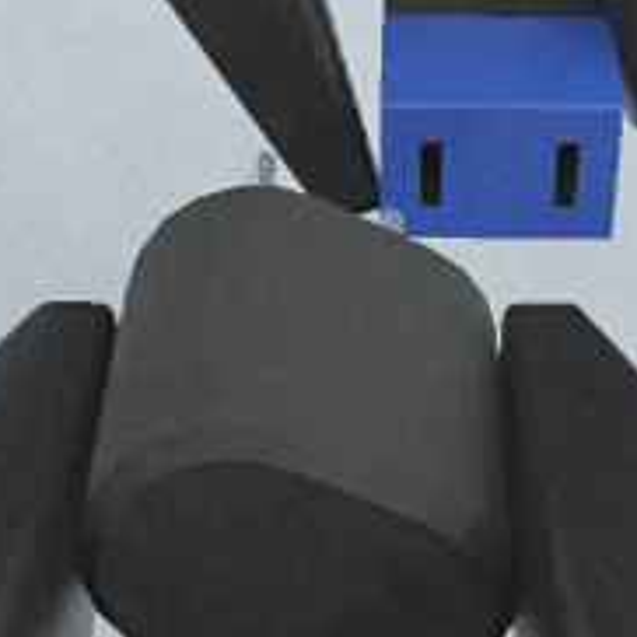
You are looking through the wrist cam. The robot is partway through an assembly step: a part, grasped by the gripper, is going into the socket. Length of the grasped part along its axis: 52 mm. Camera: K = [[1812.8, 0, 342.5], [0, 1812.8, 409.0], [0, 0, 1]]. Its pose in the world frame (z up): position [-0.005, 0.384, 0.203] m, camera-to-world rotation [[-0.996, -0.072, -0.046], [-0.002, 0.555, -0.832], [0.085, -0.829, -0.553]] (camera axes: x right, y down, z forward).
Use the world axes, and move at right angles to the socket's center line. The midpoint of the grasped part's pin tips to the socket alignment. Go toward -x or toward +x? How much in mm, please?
16.7 mm -x

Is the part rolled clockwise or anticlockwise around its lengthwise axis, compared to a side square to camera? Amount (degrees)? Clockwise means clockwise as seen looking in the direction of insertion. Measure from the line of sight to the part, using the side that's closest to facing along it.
24° clockwise

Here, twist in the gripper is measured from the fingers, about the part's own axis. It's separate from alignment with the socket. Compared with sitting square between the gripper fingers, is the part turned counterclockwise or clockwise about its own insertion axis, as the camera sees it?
Clockwise

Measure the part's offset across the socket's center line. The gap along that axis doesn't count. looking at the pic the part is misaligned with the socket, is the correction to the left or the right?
to the right

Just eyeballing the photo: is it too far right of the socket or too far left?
It's too far left.

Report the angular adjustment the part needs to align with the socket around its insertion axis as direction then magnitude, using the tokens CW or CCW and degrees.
CCW 27

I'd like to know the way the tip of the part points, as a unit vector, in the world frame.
[-0.01, -1.00, 0.06]

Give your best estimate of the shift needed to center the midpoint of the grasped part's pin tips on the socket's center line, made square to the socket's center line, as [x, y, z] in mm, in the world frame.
[-16.7, 0.5, 0.9]

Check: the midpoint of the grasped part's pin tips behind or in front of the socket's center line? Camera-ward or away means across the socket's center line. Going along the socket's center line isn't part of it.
In front

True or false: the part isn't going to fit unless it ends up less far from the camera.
False

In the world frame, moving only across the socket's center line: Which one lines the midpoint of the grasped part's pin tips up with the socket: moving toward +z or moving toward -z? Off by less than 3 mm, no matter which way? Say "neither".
neither

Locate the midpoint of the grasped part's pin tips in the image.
[317, 206]

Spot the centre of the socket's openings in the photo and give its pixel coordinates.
[498, 174]

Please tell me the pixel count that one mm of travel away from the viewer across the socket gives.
9.3

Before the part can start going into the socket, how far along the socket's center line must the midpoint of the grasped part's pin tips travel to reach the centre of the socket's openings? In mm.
7.2 mm

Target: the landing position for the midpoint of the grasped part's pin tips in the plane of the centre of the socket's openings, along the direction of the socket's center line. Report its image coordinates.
[321, 167]

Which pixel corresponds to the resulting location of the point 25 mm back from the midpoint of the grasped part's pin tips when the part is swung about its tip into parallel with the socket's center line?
[304, 366]

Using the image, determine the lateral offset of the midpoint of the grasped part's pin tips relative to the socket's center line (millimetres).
16.7
